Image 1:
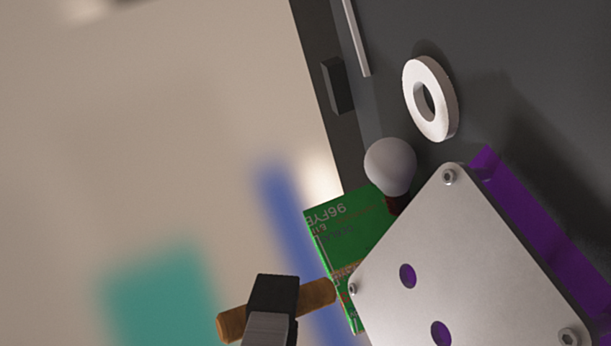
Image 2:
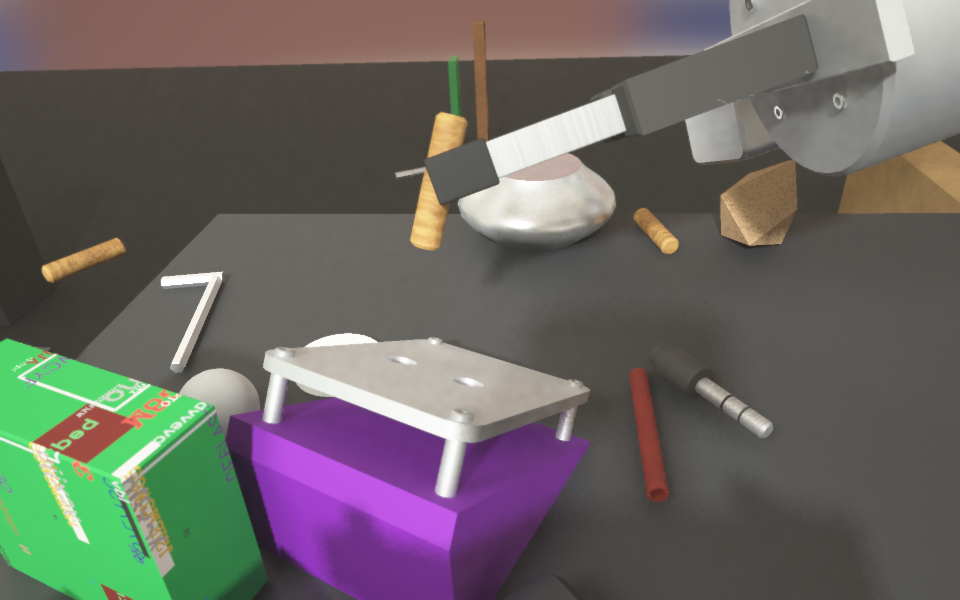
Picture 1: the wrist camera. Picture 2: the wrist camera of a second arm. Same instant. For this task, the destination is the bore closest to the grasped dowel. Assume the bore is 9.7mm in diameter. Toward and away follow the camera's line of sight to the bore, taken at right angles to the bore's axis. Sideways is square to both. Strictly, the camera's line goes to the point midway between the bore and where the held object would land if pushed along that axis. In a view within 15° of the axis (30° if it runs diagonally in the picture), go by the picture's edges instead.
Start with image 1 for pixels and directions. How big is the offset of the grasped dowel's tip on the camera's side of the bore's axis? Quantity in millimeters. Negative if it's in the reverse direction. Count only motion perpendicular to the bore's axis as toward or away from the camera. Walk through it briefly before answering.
Image 1: tip at (331, 289), bore at (407, 276)
Image 2: tip at (424, 247), bore at (401, 360)
Let g be the gap along the axis, d the offset away from image 1's camera, and s the offset downward in image 1
s ≈ -1.2 mm
In image 1 it looks 25.9 mm out along the axis: 0.76 g + 0.65 d = 25.9
In image 2 it looks 34.6 mm out along the axis: 0.98 g - 0.12 d - 0.16 s = 34.6
Solving: g = 35.0 mm, d = -1.1 mm
So: +1.1
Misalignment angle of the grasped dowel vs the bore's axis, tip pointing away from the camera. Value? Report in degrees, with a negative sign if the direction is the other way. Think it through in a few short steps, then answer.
If it were straight, the grasped dowel would be seen about 60° from end-on
It's seen about 64° from end-on
Its tail end leans 64 - 60 = 4° farther from the camera, so its tip points closer to the camera
So: -4
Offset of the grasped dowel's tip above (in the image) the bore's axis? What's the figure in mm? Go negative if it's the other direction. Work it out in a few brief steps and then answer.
Tip at (331, 289), bore at (407, 276)
Gap along the axis ≈ 35.0 mm
Pushed straight in, it lands at (408, 272)
Its miss has a component of 3.3 px up in the image
Scale that way ≈ 2.72 px/mm
Offset = 3.3 / 2.72 = 1.2 mm
So: +1.2
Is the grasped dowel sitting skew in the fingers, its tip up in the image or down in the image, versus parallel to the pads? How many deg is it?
Up, 4 degrees
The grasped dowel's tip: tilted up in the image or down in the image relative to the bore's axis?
Up
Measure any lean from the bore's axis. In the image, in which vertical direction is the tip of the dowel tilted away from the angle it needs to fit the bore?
Up
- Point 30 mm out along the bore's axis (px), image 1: (342, 290)
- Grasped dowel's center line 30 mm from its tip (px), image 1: (249, 319)
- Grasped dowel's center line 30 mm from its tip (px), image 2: (445, 147)
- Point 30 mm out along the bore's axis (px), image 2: (421, 263)
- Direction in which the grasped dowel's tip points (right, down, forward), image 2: [-0.23, 0.95, 0.23]
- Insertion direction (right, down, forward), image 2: [-0.21, 0.97, 0.09]
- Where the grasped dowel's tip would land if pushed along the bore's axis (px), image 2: (401, 359)
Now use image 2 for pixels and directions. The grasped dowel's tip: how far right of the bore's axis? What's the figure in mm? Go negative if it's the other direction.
0.0
